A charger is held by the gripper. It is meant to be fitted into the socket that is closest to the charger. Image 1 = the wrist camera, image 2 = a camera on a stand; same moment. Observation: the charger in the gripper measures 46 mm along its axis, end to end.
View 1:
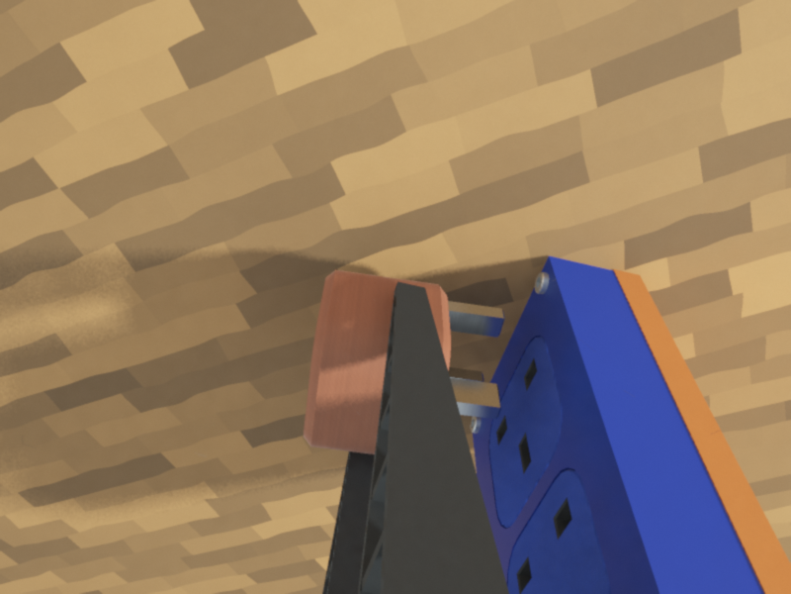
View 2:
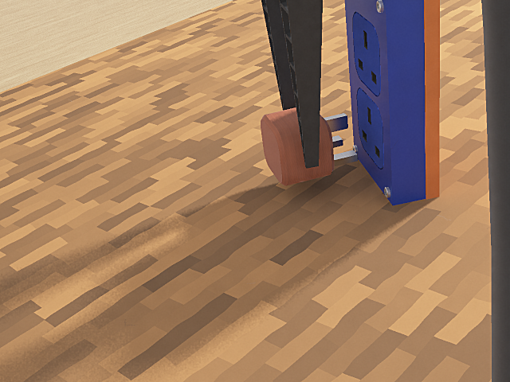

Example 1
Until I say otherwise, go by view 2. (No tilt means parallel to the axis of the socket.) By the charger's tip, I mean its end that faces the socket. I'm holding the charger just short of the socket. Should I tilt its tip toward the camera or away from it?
Toward the camera.

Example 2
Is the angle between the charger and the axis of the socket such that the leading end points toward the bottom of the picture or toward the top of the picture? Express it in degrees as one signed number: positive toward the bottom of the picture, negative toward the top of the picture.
-2

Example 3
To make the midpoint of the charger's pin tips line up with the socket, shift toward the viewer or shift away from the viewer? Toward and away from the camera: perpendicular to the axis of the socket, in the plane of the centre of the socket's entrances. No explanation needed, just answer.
toward

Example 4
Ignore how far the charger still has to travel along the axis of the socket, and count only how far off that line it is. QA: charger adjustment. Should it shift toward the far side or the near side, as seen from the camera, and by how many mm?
Near side, 11.6 mm
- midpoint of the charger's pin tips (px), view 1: (495, 380)
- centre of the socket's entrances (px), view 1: (520, 430)
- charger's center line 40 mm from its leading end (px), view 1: (338, 359)
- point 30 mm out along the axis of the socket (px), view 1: (408, 408)
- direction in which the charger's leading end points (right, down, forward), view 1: [0.99, 0.14, 0.07]
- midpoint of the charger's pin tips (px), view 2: (347, 132)
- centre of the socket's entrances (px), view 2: (369, 128)
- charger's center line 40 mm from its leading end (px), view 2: (280, 148)
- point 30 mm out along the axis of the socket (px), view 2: (317, 138)
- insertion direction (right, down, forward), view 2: [0.97, -0.20, 0.11]
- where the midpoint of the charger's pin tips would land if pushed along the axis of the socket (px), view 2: (364, 129)
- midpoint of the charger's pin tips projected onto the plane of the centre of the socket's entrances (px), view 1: (532, 387)

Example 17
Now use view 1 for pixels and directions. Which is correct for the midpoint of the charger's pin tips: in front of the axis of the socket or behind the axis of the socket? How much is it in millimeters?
in front, 3.4 mm

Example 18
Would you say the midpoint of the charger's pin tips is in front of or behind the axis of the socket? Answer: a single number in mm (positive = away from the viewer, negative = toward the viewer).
-3.4
